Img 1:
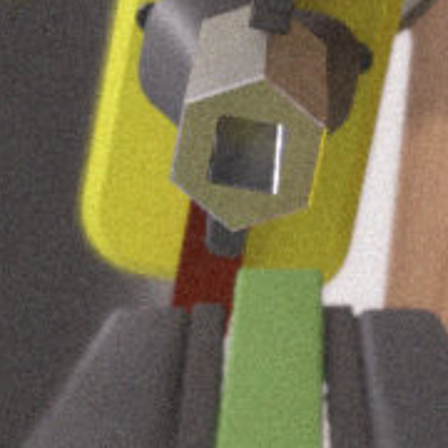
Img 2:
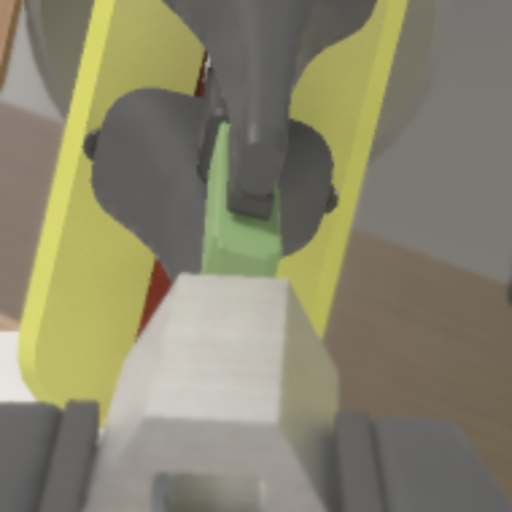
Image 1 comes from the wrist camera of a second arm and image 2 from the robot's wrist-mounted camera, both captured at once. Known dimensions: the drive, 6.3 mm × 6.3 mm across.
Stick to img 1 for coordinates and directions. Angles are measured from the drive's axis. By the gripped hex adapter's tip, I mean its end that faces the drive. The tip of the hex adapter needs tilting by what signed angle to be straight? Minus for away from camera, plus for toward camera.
+2°
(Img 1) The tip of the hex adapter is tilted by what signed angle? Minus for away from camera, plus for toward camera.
-2°
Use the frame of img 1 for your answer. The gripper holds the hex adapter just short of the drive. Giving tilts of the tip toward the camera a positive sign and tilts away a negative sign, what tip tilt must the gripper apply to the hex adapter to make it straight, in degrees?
+2°
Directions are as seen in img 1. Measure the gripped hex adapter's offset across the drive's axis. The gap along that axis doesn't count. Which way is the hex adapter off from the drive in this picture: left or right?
left
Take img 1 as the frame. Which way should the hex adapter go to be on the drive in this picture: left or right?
right
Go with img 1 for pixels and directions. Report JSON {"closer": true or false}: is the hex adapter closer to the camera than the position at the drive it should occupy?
{"closer": true}
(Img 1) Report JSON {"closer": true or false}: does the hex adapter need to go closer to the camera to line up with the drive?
{"closer": false}
